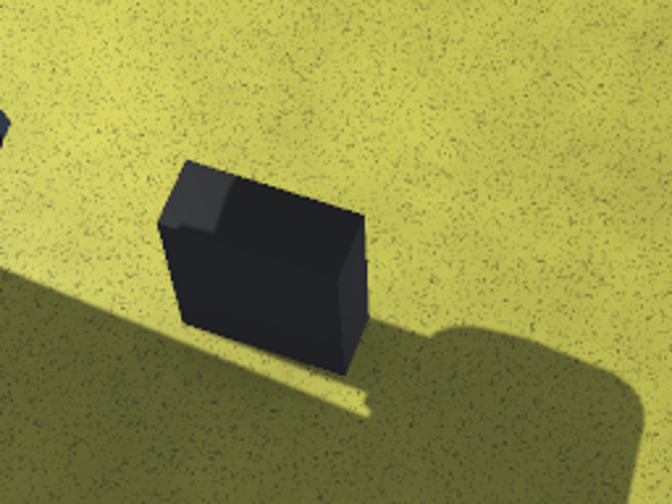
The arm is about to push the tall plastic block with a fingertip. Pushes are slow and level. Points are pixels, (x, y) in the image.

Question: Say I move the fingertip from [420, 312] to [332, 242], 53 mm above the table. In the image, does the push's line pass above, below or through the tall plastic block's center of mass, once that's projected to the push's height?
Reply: Above it

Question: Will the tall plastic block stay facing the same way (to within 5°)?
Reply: No
